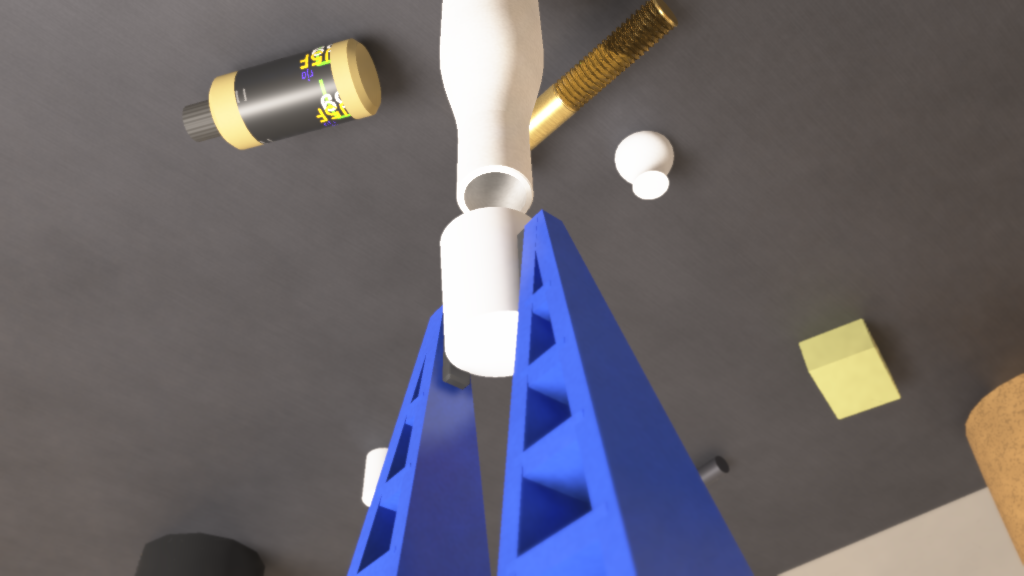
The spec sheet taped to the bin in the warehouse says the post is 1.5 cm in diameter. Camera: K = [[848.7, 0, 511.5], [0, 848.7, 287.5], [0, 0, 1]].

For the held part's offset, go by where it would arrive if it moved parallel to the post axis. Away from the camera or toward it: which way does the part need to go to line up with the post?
toward
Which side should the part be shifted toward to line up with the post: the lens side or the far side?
the lens side
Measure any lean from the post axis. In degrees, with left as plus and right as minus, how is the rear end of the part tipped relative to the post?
-3°
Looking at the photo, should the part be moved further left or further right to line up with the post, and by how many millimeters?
Further right, 1 mm
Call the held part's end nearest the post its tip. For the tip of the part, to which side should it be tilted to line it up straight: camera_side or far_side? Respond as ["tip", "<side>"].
["tip", "far_side"]
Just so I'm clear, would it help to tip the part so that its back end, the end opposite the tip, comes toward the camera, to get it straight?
Yes
